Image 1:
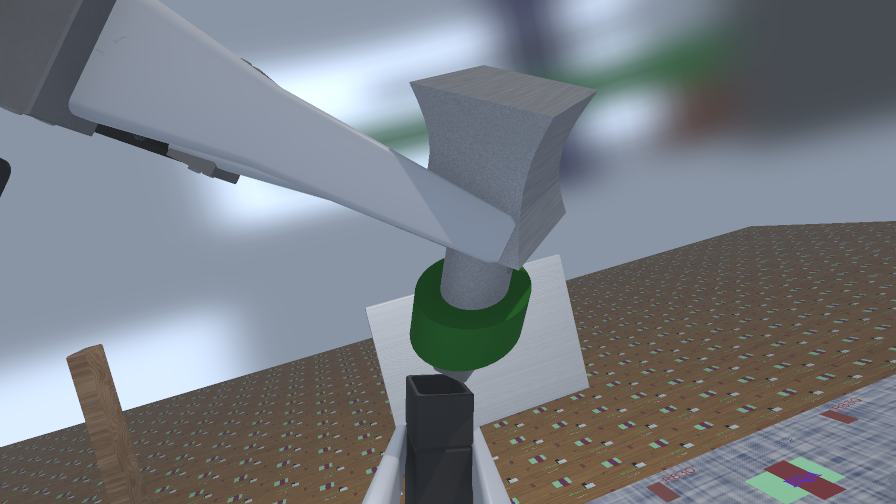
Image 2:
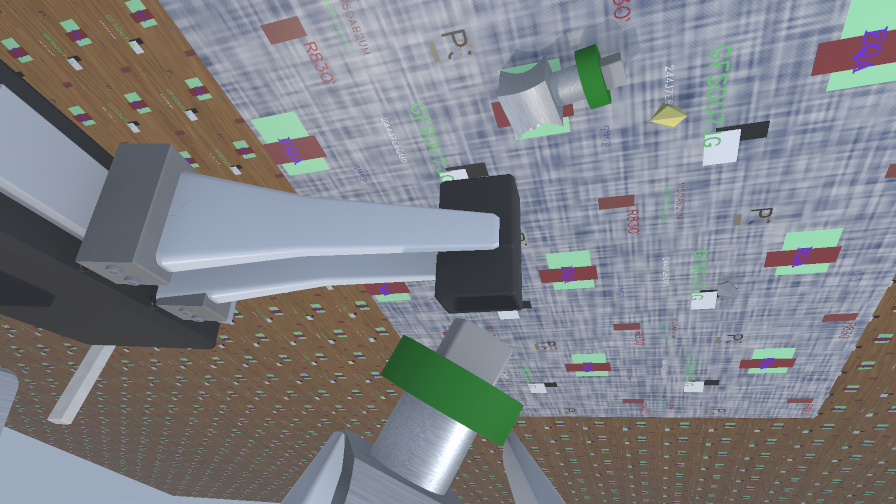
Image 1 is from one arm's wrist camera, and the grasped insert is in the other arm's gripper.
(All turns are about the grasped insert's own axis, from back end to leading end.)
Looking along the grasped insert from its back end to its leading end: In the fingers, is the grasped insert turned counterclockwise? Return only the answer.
No

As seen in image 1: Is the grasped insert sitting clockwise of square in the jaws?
Yes

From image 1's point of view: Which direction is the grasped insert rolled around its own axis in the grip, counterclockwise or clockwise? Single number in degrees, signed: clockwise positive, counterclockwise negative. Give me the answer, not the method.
15.2

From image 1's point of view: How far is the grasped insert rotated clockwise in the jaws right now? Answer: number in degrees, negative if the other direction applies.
15.2
